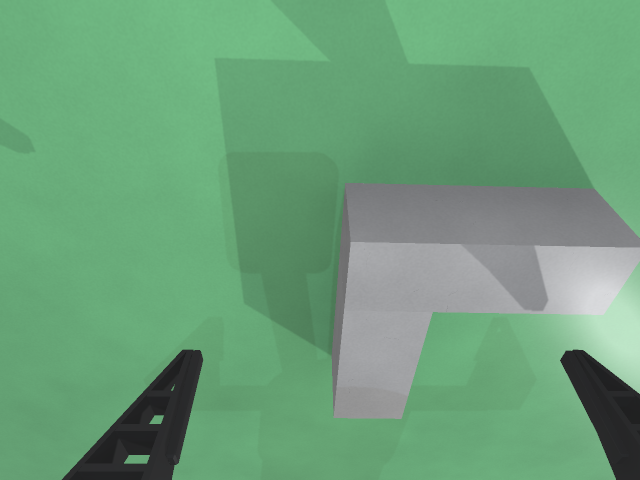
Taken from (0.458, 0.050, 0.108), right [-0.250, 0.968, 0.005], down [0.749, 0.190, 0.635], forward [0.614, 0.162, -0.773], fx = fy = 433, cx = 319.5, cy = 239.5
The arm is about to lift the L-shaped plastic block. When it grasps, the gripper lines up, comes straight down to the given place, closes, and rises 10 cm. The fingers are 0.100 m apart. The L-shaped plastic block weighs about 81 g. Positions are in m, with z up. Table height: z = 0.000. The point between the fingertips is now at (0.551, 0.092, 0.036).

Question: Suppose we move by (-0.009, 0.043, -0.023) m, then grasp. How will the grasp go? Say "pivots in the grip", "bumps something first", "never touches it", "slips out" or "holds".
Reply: bumps something first

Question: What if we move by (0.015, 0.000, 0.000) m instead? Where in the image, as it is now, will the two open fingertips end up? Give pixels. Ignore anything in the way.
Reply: (198, 383) and (532, 383)

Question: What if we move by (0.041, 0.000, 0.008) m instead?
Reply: (187, 449) and (497, 448)
